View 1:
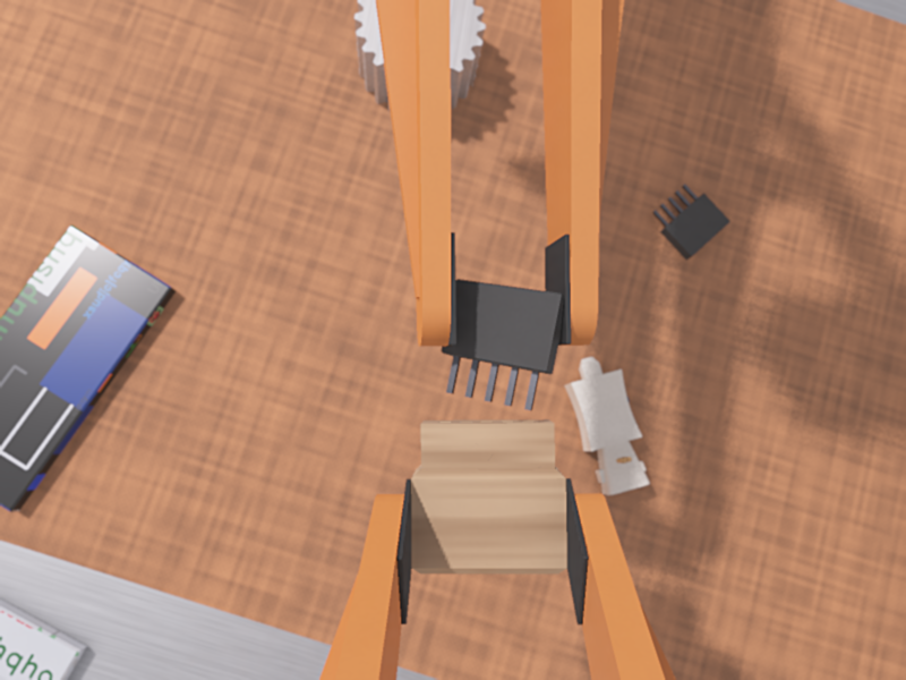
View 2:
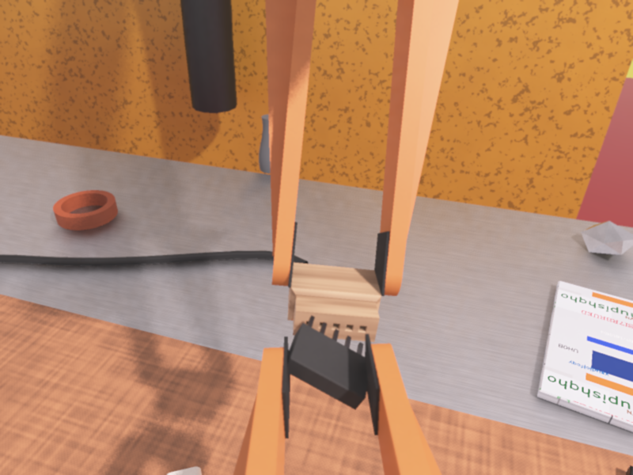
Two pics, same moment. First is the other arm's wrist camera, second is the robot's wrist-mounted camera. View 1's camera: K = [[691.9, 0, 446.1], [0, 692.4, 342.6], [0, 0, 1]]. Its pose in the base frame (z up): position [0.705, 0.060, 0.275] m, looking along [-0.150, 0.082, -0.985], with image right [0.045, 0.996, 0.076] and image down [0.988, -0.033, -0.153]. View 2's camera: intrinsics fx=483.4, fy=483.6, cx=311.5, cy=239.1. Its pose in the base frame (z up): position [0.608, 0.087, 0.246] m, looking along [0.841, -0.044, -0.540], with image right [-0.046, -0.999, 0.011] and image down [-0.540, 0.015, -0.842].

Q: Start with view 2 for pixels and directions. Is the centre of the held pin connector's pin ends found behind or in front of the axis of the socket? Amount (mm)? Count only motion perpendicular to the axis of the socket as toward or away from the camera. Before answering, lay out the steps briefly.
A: View 2: leading end at (336, 330), socket at (335, 326)
View 1: leading end at (488, 401), socket at (486, 421)
Let g be the gap along the axis, d the offset away from view 2's camera, and s the offset to the right in view 2
s ≈ 0.1 mm
In view 2 it looks 1.0 mm out along the axis: 0.59 g + 0.81 d = 1.0
In view 1 it looks 3.3 mm out along the axis: 1.0 g + 0.08 d - 0.02 s = 3.3
Solving: g = 3.4 mm, d = -1.2 mm
So: In front, 1.2 mm

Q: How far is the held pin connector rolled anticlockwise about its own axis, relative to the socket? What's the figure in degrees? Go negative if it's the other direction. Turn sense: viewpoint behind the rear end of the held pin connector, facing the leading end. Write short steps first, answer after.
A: Across its leading end, its midline runs from (310, 316) to (362, 345)
Matched to the socket, that would run from (307, 324) to (366, 337)
So it's rolled about 21° clockwise
So: -21

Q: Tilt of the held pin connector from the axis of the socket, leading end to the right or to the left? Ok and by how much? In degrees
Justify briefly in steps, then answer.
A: Leading end at (336, 330)
10 mm back along its center line: (330, 356)
If it were straight, that would be at (339, 357)
The difference has a component of 9.1 px to the left
At about 4.3 px/mm, that's 9.1 / 4.3 = 2.1 mm
Its rear end leans asin(2.1 / 10) = 12° that way, so its leading end points to the right
So: Right, 12°

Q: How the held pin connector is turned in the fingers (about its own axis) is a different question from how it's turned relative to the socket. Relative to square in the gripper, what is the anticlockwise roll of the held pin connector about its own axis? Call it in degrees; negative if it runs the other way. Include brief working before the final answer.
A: Across its leading end, its midline runs from (310, 316) to (362, 345)
Square in the fingers, that would run from (307, 328) to (366, 333)
So it's rolled about 29° clockwise
So: -29

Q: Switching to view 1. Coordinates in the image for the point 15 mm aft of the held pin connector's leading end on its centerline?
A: (505, 313)

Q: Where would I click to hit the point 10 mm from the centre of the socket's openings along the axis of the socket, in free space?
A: (486, 361)

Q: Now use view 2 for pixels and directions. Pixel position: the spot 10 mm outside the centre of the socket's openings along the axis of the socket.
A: (338, 351)

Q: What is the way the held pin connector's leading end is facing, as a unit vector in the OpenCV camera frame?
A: [0.19, -0.43, 0.88]

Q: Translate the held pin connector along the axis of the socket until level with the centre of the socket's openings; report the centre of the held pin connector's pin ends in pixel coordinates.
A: (335, 322)

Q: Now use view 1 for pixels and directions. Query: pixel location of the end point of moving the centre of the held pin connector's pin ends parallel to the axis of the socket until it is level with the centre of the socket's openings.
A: (488, 422)
